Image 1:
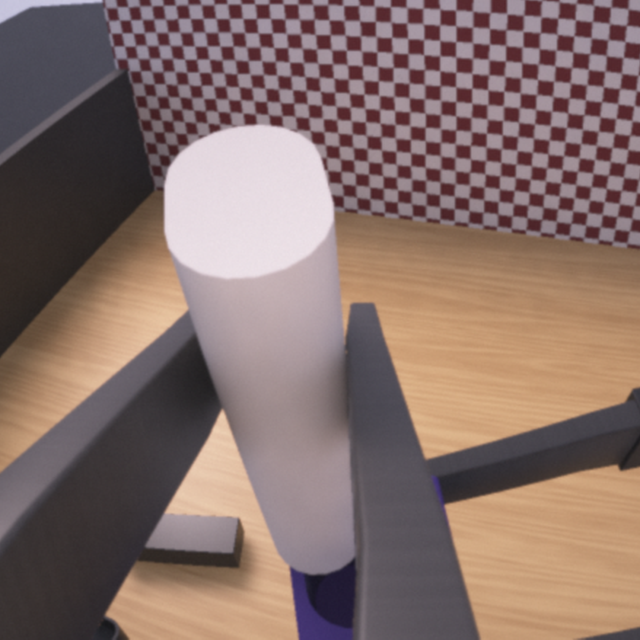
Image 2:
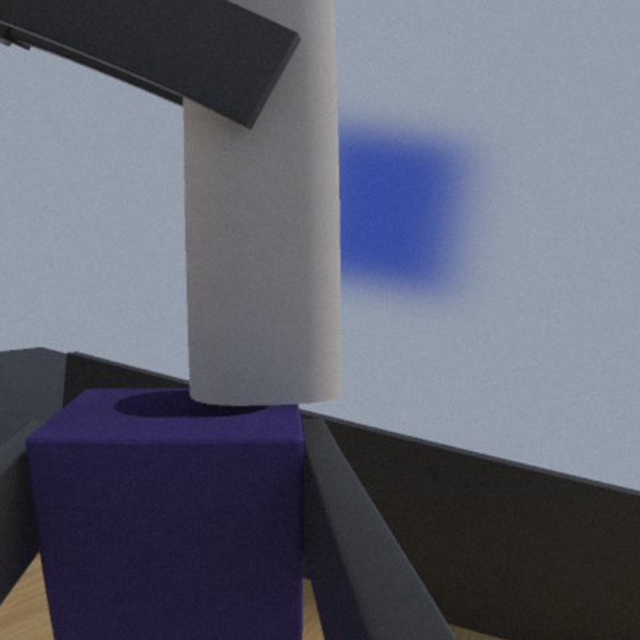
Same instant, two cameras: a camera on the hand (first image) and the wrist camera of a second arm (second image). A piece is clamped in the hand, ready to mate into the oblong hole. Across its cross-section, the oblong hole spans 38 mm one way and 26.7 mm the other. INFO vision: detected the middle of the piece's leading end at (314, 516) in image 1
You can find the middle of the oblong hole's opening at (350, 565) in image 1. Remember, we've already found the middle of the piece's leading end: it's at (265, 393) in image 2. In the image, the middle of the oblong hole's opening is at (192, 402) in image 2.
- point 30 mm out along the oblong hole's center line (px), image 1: (345, 526)
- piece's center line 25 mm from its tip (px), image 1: (305, 479)
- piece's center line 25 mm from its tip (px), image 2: (263, 292)
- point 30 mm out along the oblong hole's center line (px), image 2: (188, 276)
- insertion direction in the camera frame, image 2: [0.02, 0.98, 0.18]
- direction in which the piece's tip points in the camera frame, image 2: [0.02, 0.99, 0.17]
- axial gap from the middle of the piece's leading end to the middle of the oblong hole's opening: 0 mm
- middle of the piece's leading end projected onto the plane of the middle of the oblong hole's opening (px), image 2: (265, 394)
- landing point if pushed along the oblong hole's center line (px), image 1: (314, 516)
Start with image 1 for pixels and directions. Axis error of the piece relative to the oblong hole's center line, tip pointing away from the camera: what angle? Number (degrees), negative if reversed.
0
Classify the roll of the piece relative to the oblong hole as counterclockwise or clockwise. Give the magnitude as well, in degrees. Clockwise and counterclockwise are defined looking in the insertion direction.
3° counterclockwise
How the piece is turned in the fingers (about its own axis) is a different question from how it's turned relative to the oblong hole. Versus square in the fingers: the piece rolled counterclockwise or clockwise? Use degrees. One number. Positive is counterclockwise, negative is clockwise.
13
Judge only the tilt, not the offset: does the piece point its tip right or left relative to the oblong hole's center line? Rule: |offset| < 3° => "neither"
neither
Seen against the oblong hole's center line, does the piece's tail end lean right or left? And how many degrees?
1° left
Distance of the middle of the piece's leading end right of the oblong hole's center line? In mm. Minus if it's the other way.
-8
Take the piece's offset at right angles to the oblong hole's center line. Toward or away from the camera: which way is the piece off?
Away from the camera
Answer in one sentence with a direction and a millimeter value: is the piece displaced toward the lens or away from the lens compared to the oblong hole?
It is displaced 17 mm away from the lens.
